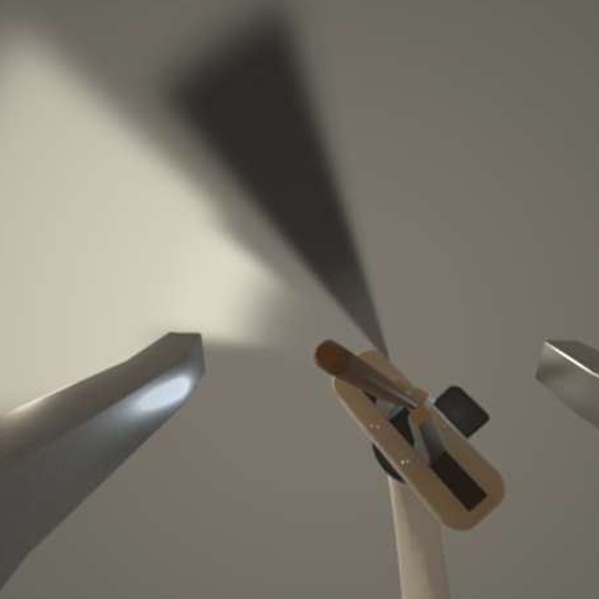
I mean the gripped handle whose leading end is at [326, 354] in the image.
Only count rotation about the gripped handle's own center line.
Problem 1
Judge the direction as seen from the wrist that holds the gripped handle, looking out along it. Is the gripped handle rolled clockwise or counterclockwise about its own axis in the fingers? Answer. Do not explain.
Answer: clockwise
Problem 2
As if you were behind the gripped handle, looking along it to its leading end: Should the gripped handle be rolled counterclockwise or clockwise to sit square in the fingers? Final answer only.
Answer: counterclockwise
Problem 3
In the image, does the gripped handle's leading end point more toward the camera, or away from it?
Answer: toward
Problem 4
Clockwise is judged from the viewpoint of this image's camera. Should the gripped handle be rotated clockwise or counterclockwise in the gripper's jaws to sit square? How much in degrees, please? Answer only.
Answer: 14 degrees clockwise
